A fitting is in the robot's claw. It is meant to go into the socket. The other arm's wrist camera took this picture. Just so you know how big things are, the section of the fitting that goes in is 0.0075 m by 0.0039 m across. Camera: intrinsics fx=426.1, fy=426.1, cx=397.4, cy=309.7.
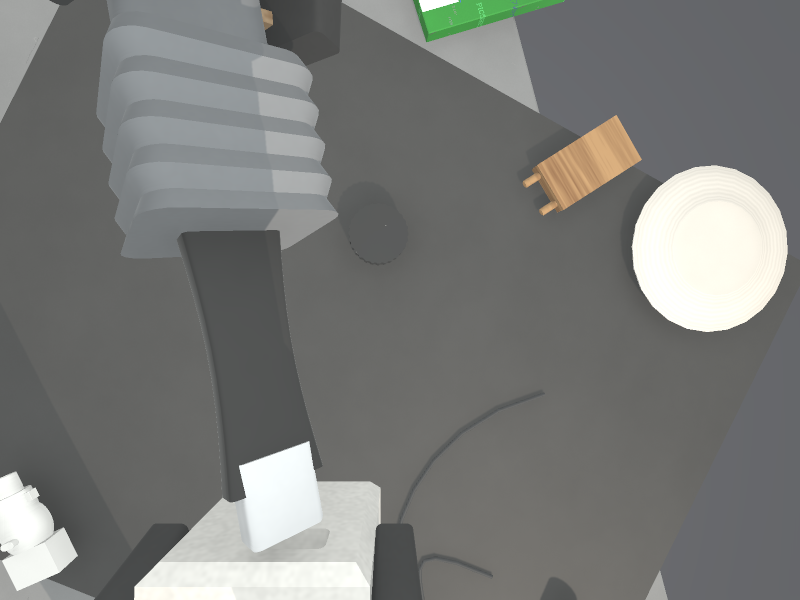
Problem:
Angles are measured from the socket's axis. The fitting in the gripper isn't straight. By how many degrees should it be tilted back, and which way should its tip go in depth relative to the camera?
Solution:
3°, tip away from the camera
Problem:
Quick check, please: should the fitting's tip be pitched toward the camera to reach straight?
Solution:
No
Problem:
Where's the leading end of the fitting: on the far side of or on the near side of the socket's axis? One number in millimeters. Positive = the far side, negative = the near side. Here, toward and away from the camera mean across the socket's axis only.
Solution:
-2.0
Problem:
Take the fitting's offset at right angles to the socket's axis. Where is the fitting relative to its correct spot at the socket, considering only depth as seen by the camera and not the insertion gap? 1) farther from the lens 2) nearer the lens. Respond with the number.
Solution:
2
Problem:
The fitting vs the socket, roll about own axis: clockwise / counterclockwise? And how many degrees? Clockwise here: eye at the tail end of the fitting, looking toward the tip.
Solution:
counterclockwise, 38°
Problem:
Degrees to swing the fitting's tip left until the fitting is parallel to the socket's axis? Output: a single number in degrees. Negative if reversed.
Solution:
+10
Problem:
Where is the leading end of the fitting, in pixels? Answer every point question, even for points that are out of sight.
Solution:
[284, 531]
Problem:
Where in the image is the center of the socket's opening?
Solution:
[290, 538]
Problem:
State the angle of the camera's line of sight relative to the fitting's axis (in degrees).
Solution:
68°
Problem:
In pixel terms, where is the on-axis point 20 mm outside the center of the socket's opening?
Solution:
[291, 348]
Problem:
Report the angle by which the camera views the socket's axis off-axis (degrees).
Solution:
64°
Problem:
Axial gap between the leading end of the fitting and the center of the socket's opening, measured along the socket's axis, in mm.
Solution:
1.8 mm
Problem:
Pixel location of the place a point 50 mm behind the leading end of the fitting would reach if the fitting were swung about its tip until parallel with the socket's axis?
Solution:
[287, 41]
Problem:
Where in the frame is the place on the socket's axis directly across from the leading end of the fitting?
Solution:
[290, 521]
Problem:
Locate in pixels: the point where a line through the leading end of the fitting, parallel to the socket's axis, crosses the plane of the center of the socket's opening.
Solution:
[284, 549]
